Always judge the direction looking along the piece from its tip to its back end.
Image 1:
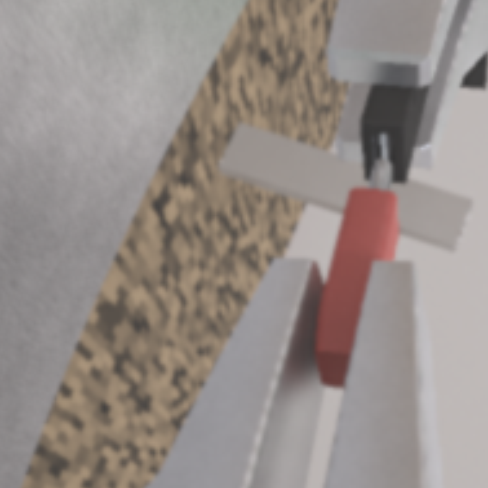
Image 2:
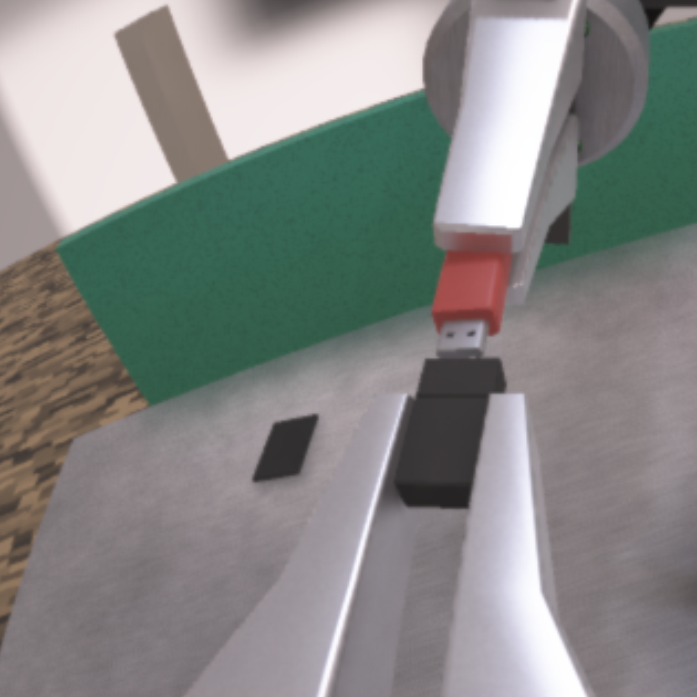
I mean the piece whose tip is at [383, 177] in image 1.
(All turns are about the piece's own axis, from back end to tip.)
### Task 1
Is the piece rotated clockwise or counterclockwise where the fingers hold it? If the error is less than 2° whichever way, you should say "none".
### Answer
counterclockwise
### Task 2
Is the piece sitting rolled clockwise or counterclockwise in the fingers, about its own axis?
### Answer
counterclockwise
